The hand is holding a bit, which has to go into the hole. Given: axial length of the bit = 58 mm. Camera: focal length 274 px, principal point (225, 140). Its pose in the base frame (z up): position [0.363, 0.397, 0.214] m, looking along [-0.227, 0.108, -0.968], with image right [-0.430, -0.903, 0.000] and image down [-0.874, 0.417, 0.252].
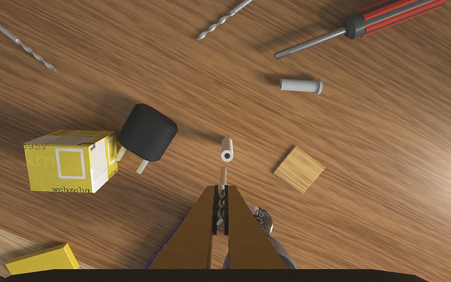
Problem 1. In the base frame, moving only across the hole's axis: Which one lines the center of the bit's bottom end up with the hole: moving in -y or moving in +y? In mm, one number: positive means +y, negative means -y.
-2
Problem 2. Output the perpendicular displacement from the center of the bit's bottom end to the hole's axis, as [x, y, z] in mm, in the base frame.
[-0.5, -2.2, 0.0]
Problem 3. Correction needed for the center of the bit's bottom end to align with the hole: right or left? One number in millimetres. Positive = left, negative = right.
-2
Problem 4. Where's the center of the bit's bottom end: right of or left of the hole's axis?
left
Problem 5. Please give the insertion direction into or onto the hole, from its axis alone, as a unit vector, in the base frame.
[0.00, 0.00, -1.00]
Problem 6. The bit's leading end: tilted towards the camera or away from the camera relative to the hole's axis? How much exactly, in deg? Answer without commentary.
0 degrees
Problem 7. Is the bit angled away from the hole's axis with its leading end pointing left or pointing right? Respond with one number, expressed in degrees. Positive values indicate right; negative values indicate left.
1
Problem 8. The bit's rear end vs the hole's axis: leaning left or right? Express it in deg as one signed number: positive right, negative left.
-1
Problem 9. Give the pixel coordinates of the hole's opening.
(227, 155)
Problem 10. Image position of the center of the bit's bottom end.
(223, 169)
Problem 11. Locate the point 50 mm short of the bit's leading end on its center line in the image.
(220, 211)
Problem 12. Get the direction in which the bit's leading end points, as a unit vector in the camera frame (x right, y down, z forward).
[0.02, -0.25, 0.97]
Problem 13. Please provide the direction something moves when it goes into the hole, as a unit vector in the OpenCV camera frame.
[0.00, -0.25, 0.97]
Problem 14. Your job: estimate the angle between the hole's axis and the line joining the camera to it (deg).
18 degrees
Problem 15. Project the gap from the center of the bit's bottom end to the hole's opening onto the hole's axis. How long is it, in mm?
24 mm
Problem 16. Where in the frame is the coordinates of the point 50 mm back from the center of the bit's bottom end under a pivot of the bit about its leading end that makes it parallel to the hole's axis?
(223, 211)
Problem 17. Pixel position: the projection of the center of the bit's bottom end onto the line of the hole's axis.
(227, 168)
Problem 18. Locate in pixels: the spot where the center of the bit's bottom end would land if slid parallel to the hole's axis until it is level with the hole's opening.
(223, 156)
